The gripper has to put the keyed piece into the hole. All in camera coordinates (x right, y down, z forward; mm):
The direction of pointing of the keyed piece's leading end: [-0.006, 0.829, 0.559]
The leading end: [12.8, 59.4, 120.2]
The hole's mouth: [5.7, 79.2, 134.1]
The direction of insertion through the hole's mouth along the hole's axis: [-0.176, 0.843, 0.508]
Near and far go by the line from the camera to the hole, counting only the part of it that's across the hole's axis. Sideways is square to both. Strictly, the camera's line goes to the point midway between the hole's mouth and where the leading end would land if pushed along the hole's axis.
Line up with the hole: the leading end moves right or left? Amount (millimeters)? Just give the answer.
3.2 mm left

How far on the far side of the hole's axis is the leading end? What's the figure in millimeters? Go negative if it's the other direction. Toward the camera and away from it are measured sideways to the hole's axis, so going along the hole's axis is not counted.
-0.5

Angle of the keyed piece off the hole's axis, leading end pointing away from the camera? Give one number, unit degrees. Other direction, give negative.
+7

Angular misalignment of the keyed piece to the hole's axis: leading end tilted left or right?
Right
